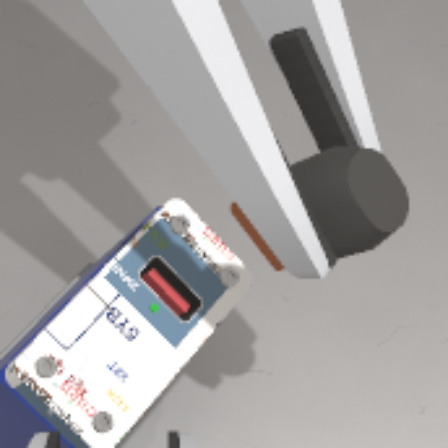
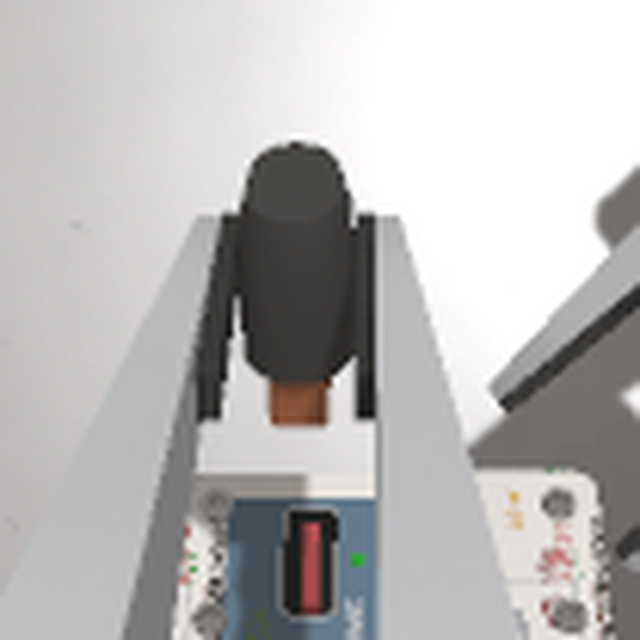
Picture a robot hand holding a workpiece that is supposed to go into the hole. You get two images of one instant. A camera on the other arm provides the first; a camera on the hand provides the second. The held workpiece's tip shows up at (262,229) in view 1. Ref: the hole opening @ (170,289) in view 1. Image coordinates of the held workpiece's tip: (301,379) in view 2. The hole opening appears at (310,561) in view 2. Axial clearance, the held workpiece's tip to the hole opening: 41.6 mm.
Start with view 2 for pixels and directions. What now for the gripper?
Swing the workpiece's tail end 9° to the near side, pivoting on its leading end. Then slide it straight in.

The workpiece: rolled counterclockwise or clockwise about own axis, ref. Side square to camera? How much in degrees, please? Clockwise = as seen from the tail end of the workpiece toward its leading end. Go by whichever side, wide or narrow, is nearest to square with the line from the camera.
clockwise, 3°
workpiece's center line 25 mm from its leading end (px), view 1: (359,197)
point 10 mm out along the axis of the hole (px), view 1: (189,277)
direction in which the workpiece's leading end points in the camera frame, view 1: [-0.49, 0.04, 0.87]
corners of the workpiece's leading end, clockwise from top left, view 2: (275,333), (332,333), (329,428), (268,428)
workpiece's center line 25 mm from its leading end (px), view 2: (295,212)
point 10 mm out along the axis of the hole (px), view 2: (308,522)
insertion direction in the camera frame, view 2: [0.00, 0.69, 0.72]
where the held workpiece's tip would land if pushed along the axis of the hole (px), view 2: (311,561)
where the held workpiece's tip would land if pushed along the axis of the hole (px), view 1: (170,289)

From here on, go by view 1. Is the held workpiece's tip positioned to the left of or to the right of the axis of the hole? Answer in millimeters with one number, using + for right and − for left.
-0.1
